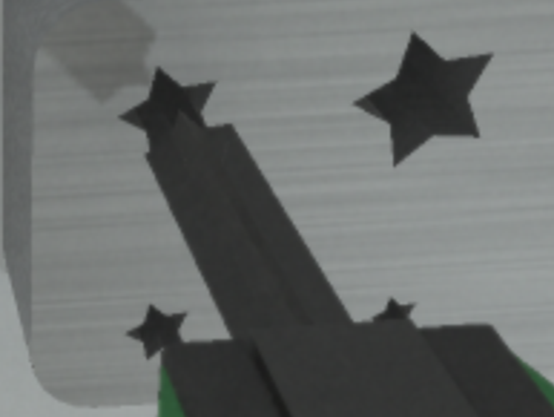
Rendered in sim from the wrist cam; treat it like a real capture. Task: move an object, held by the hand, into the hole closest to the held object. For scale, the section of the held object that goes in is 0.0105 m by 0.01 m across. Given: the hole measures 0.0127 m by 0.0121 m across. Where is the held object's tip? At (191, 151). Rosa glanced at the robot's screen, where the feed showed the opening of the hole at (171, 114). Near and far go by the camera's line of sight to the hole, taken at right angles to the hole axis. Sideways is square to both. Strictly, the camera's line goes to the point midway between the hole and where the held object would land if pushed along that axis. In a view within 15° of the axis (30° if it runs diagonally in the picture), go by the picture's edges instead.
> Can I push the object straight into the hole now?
Yes. It's lined up and straight, so push it straight in.

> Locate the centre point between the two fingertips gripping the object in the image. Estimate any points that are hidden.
(321, 382)

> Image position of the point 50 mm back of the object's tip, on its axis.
(313, 378)

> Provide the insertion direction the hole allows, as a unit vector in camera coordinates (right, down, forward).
[-0.06, -0.52, 0.85]

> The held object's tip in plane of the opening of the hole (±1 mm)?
No

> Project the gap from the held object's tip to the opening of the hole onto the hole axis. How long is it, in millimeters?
11.3 mm

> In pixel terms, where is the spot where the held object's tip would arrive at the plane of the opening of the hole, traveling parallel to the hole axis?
(171, 114)
